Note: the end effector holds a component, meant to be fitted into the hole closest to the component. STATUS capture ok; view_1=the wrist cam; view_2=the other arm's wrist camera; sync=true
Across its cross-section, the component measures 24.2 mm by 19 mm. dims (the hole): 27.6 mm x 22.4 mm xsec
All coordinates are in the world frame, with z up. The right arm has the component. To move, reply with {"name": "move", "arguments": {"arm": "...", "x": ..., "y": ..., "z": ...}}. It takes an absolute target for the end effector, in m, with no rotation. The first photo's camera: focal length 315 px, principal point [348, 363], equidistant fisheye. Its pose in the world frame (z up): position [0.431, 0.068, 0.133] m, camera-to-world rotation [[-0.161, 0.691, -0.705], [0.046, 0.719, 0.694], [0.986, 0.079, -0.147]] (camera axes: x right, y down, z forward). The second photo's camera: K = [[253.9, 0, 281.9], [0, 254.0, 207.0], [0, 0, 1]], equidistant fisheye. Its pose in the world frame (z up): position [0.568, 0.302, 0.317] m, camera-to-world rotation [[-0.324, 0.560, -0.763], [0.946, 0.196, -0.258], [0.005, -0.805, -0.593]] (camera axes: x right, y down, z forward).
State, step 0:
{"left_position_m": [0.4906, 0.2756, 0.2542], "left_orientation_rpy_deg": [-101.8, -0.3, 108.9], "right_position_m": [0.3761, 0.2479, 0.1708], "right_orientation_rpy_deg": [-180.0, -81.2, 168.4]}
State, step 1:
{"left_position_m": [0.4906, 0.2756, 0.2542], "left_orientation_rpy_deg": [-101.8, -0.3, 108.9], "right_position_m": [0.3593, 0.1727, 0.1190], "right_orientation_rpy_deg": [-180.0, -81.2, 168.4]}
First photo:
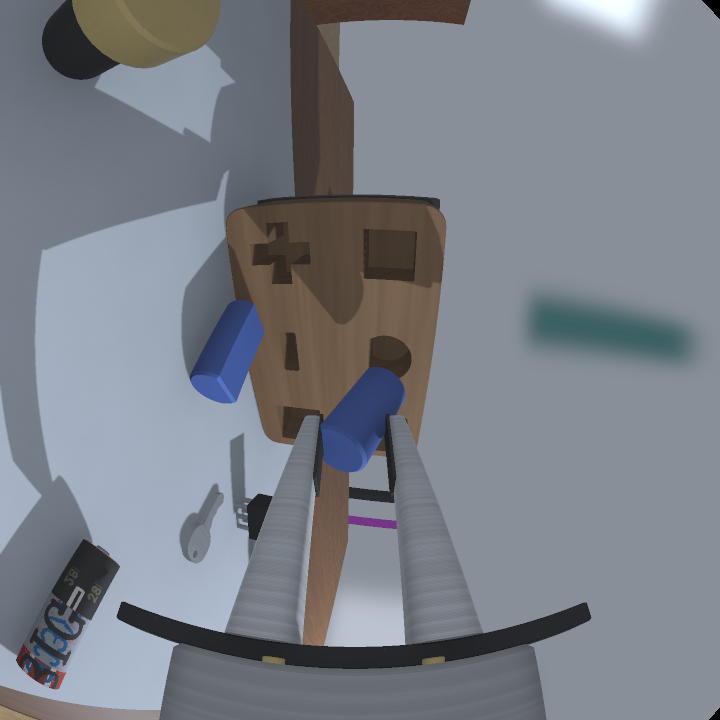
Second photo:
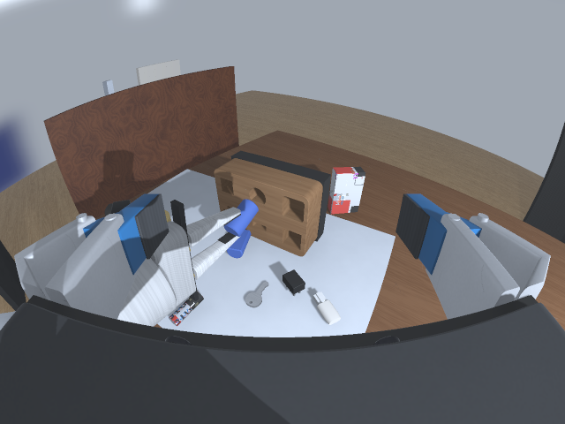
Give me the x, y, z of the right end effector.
[0.3593, 0.1727, 0.1190]
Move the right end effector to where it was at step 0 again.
{"name": "move", "arguments": {"arm": "right", "x": 0.3761, "y": 0.2479, "z": 0.1708}}
